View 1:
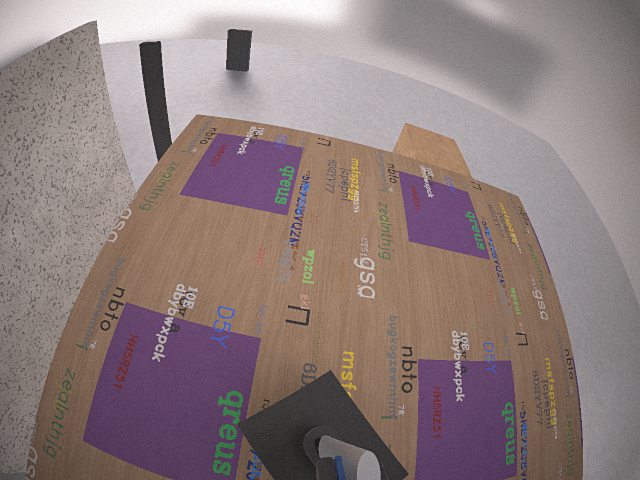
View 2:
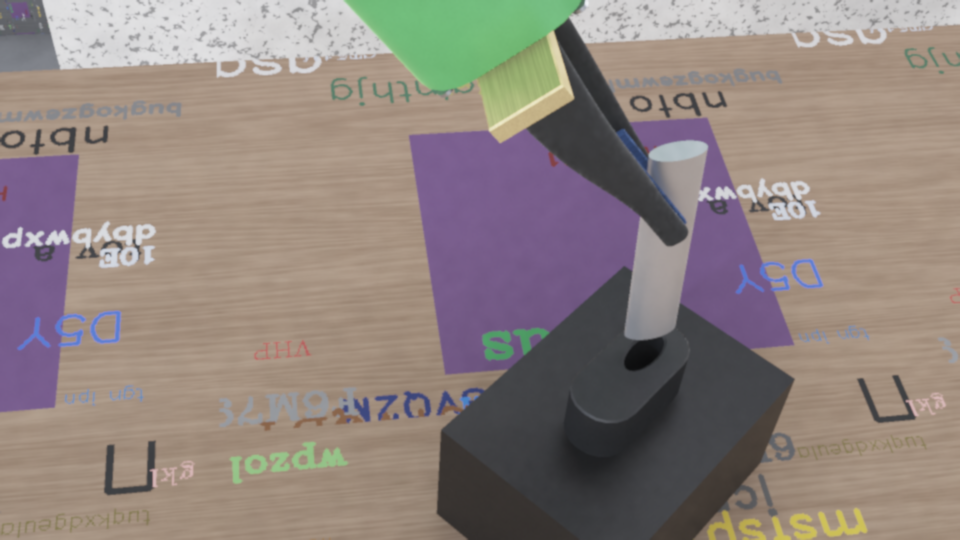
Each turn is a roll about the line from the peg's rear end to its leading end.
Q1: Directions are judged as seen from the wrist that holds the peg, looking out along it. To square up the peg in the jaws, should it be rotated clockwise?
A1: Yes
